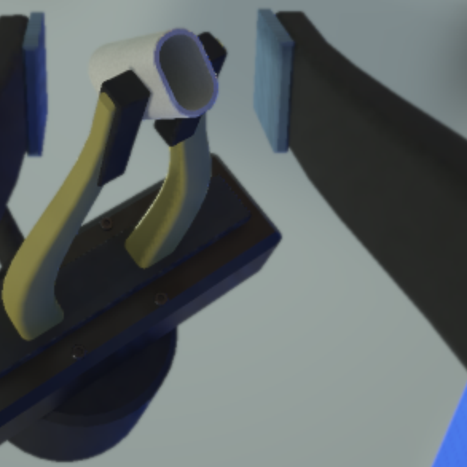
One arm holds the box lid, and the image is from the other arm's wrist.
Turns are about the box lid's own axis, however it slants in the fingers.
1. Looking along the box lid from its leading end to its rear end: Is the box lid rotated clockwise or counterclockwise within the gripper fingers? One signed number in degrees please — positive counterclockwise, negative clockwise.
2
